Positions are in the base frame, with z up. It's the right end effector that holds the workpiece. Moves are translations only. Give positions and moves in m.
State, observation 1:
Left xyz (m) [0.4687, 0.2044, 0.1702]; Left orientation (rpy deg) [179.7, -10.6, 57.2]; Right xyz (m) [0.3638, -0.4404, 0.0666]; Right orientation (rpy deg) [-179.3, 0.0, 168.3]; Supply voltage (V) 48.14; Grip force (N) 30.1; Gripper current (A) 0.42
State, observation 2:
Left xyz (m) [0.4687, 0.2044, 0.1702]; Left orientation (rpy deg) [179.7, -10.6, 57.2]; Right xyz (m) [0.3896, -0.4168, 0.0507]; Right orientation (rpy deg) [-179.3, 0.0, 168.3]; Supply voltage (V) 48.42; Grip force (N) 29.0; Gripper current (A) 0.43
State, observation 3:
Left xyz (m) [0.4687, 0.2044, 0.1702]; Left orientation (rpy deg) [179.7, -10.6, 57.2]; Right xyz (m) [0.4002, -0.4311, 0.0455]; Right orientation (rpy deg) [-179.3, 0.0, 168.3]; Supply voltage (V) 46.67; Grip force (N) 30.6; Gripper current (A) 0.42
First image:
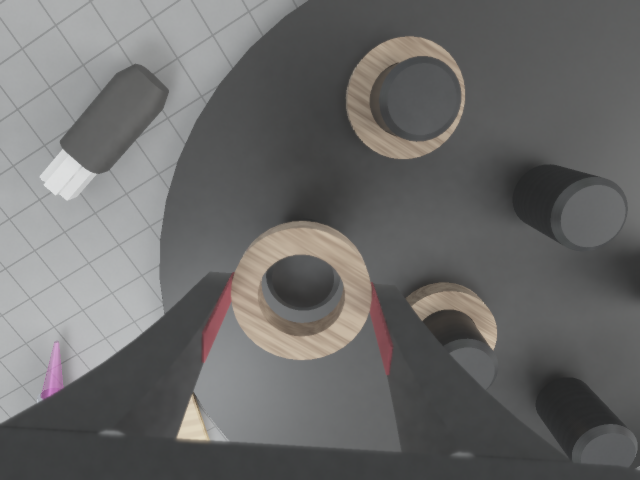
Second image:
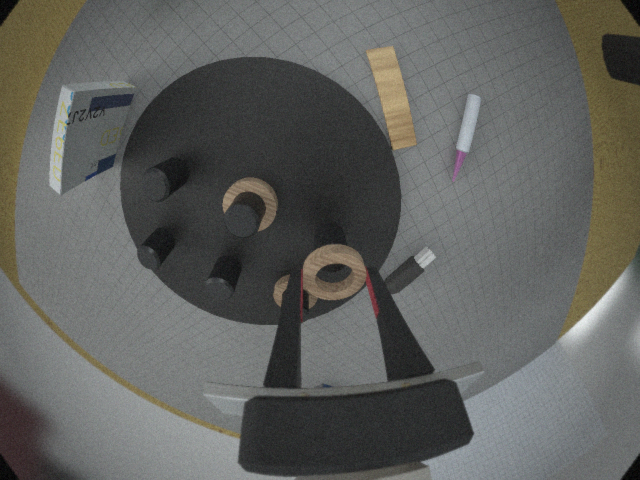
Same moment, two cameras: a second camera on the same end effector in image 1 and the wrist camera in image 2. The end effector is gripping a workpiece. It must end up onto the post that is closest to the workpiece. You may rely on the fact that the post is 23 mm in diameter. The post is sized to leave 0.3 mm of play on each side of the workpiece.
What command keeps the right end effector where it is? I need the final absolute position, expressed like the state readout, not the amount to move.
[0.4002, -0.4311, 0.0455]
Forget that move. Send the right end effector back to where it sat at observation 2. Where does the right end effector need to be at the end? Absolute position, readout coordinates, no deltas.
[0.3896, -0.4168, 0.0507]
